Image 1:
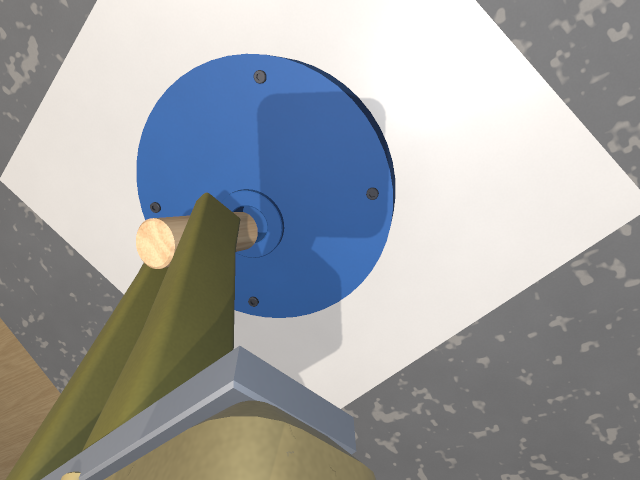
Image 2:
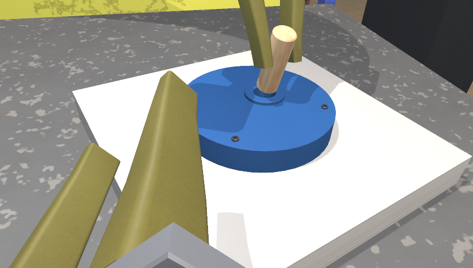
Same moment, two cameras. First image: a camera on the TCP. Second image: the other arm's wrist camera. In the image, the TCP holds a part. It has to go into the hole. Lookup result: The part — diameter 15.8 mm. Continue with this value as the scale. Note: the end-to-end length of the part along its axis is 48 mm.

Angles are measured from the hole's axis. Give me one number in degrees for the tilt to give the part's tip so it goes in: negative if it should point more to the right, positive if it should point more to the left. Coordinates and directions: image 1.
+11°
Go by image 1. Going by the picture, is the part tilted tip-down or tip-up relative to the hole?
tip-down
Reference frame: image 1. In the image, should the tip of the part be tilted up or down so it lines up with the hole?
up
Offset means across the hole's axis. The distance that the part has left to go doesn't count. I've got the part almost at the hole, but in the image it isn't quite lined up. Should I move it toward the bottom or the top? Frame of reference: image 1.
top
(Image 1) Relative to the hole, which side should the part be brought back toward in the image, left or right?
Right
